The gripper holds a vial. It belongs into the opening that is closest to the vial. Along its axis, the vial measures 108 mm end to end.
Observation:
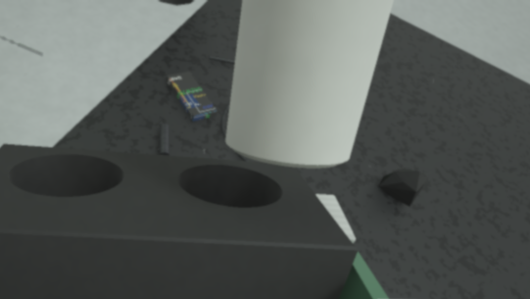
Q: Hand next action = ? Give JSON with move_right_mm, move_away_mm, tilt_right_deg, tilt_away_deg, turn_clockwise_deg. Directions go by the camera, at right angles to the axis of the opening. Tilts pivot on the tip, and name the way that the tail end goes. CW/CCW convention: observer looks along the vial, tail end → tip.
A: {"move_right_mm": -11.3, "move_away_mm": 8.5, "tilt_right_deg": 2, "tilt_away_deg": -4, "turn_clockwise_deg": 0}
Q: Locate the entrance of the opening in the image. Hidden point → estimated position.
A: (230, 183)
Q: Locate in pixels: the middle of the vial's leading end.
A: (285, 151)
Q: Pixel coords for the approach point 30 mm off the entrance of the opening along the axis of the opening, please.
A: (251, 52)
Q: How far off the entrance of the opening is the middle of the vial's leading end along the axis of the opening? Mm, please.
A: 12.8 mm
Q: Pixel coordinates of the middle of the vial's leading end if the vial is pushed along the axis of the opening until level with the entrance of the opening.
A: (272, 205)
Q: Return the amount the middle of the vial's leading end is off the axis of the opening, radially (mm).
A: 14.1
